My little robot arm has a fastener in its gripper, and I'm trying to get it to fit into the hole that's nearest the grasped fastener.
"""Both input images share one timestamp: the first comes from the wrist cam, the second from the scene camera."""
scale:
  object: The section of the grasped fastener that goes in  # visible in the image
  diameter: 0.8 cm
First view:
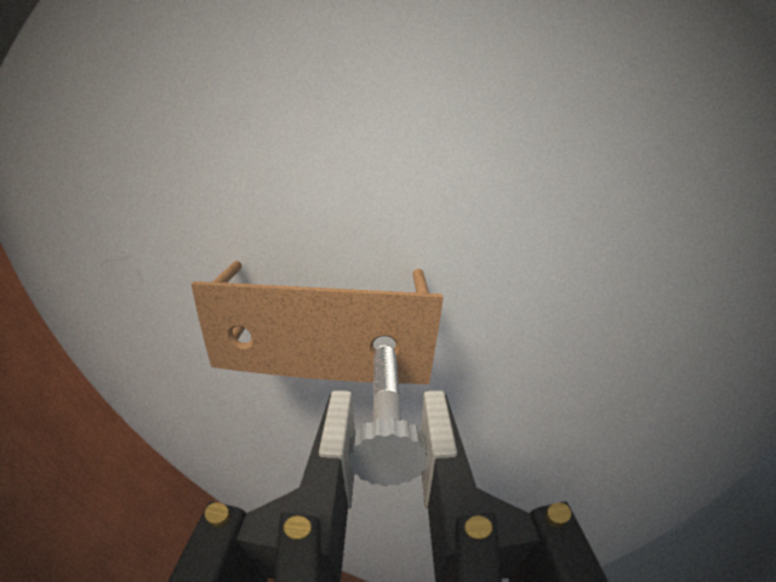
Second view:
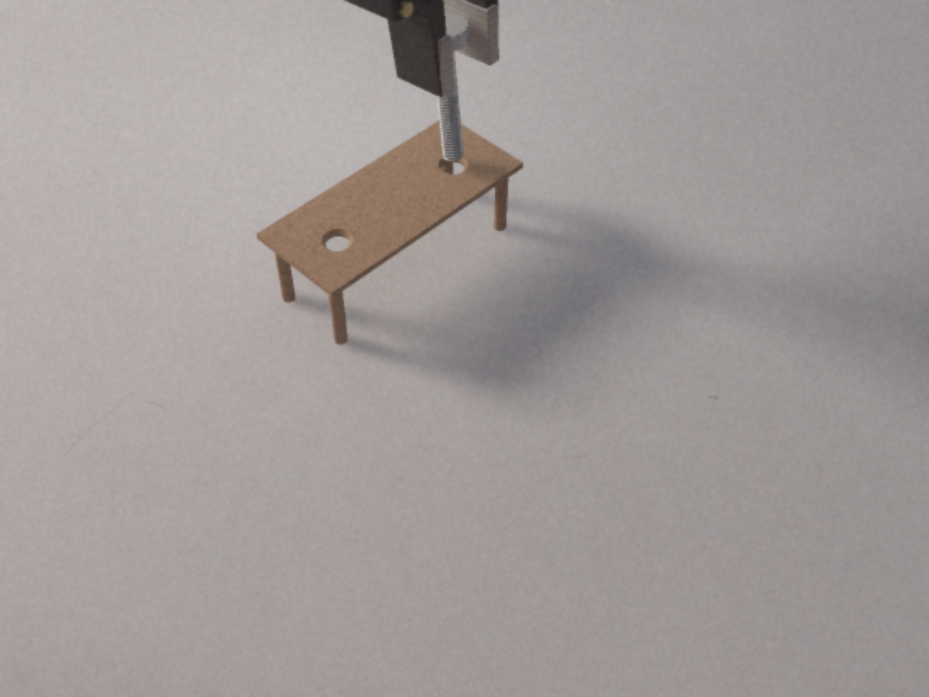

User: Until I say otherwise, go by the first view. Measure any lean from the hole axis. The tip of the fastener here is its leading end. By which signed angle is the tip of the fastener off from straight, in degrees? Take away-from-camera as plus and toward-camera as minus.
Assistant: +7.1°

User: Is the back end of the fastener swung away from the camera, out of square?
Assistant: No

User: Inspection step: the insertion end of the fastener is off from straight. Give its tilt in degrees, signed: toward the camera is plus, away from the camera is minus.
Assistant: -7.1°
